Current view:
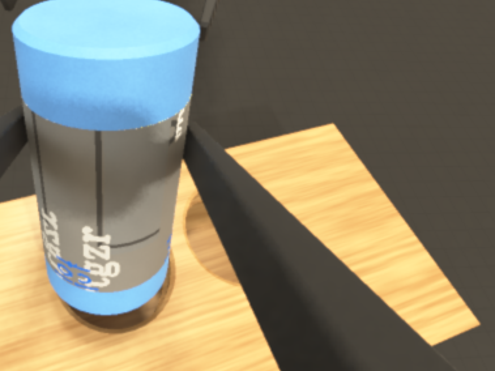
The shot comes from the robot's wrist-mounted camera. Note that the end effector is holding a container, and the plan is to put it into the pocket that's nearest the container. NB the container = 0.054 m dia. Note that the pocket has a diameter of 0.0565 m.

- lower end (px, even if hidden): (107, 260)
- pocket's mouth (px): (114, 264)
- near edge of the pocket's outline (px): (100, 326)
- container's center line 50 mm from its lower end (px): (107, 175)
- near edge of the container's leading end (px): (91, 311)
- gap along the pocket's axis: 15 mm
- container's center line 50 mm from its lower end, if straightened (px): (115, 219)
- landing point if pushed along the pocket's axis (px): (105, 269)
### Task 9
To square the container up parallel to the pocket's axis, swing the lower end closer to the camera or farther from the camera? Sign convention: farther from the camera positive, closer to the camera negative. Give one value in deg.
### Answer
21.0
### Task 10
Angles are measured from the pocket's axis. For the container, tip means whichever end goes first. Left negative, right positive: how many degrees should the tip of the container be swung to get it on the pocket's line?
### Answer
-8.2°
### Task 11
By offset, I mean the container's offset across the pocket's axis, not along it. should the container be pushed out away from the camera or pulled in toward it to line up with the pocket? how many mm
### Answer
pushed out away from the camera, 3 mm
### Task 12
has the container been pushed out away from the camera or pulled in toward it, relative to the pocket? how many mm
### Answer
pulled in toward the camera, 3 mm
